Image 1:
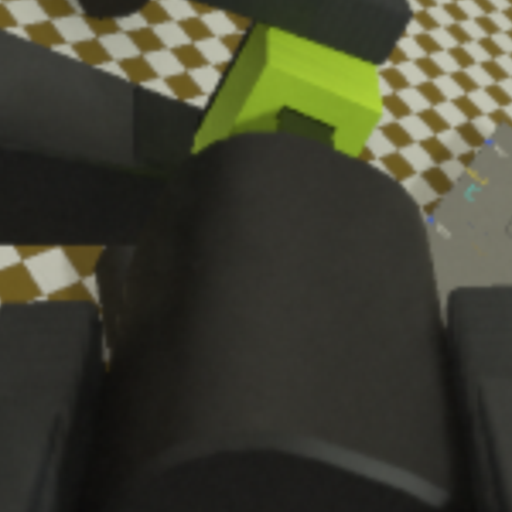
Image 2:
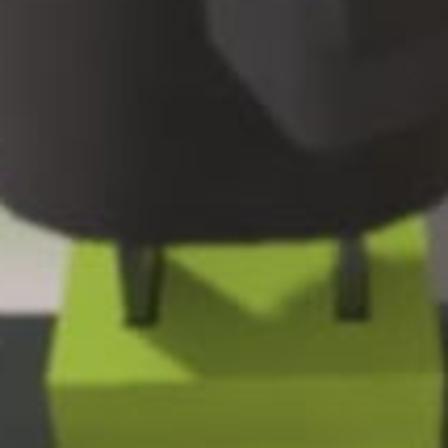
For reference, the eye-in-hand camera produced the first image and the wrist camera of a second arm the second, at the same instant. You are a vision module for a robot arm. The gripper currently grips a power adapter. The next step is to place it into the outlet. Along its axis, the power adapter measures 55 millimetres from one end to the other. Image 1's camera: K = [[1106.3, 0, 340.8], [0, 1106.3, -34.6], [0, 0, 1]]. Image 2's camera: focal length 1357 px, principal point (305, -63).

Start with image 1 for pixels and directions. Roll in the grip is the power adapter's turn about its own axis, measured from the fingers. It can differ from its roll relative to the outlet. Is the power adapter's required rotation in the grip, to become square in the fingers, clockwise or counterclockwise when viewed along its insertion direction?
Counterclockwise

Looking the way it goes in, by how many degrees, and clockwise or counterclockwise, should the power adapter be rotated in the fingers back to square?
It should be rotated 28.0° counterclockwise back to square.
